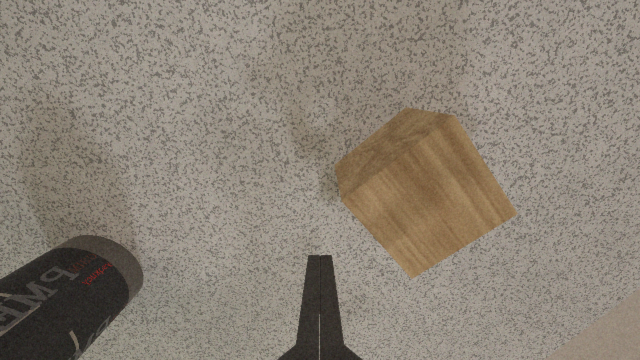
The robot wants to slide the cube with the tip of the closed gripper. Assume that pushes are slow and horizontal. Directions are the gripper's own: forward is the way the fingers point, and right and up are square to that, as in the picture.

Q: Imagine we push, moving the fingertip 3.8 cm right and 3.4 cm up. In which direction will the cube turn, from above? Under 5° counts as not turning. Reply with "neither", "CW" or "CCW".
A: neither

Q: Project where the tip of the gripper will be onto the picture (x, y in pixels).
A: [398, 207]

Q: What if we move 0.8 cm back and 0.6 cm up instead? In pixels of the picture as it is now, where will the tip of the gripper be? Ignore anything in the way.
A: [320, 264]

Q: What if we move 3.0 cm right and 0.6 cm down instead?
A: [375, 273]
